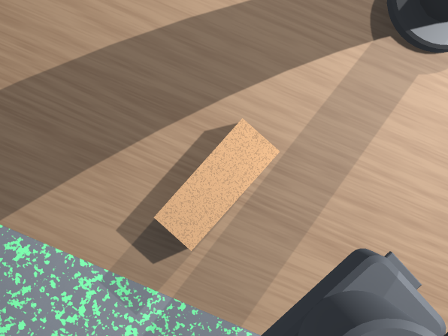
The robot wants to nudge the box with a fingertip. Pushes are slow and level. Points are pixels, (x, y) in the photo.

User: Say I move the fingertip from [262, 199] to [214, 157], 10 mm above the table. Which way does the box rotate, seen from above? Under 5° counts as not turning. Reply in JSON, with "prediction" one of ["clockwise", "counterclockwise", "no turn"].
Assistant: {"prediction": "counterclockwise"}
